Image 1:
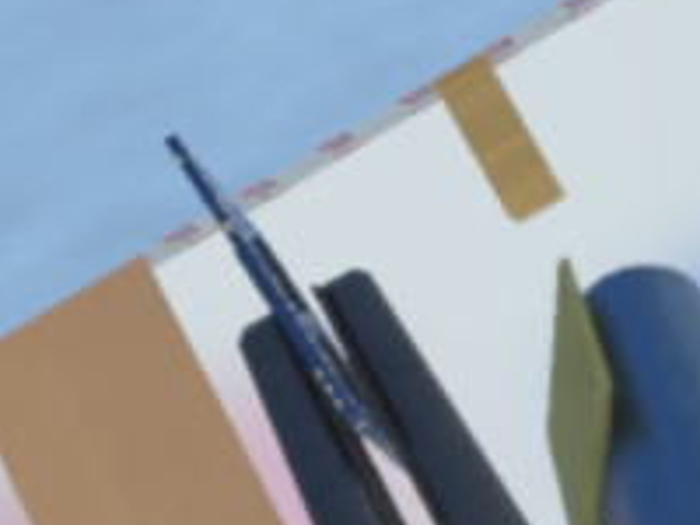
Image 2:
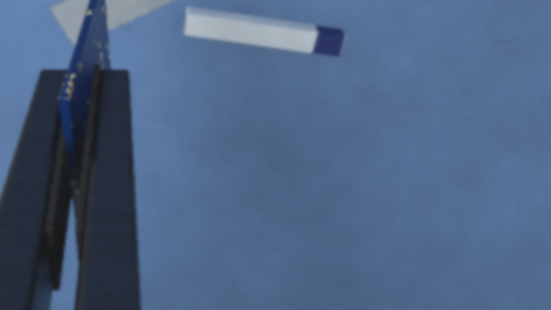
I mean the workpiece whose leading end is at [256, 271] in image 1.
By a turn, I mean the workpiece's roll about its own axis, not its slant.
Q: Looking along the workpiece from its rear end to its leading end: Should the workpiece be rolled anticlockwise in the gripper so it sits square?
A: yes

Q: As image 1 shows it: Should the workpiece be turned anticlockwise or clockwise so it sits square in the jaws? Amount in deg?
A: 6° clockwise

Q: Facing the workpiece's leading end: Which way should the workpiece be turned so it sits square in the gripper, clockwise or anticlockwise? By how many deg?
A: 6° clockwise

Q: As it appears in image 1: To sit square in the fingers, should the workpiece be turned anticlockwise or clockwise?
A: clockwise
